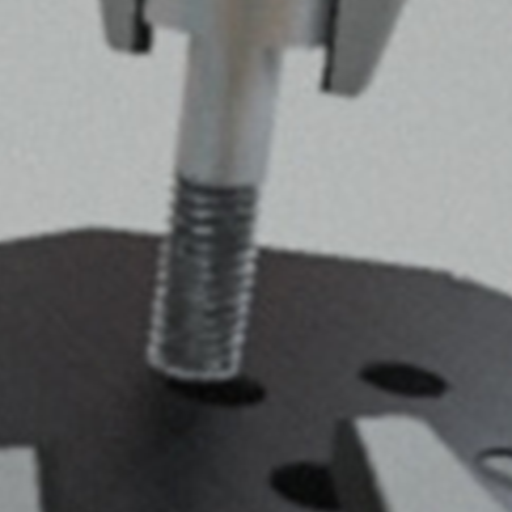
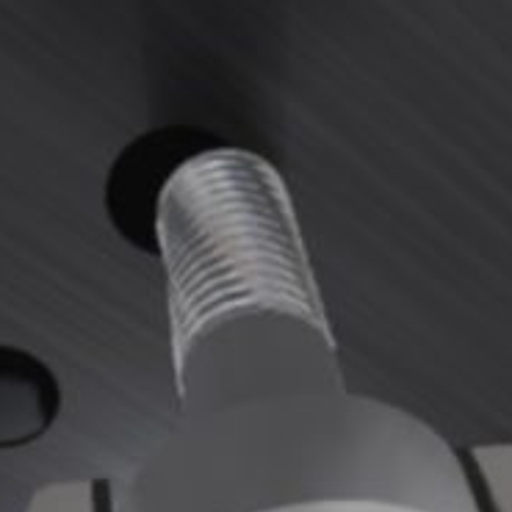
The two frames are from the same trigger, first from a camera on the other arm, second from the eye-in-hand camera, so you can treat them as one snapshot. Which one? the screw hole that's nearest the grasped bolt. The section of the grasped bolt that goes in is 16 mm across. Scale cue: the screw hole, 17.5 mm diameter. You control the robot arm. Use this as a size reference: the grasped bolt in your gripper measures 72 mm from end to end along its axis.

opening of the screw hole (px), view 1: [216, 386]
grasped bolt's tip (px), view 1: [192, 364]
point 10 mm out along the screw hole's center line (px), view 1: [224, 331]
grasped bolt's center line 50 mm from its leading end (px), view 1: [232, 75]
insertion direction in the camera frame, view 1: [-0.09, 0.89, 0.45]
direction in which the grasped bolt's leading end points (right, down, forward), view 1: [-0.09, 0.89, 0.45]
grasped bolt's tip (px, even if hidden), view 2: [222, 208]
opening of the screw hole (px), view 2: [177, 194]
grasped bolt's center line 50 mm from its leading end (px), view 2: [279, 478]
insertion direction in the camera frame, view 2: [-0.06, -0.67, 0.74]
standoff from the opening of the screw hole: 2.2 mm
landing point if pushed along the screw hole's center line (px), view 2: [220, 199]
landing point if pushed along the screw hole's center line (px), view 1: [190, 376]
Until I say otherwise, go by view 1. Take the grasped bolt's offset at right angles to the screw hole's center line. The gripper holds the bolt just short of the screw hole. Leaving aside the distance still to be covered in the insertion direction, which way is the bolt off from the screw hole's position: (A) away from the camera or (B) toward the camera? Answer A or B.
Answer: A
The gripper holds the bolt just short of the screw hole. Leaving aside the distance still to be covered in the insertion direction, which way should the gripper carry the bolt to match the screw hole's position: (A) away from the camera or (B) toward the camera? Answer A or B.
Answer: B
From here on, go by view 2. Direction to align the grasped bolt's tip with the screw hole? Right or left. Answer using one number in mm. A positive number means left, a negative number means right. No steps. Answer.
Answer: 5.0
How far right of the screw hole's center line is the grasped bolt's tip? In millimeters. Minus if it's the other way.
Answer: 5.0
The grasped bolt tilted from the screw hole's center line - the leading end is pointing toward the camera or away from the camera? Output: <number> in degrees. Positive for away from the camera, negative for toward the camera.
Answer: 0.1
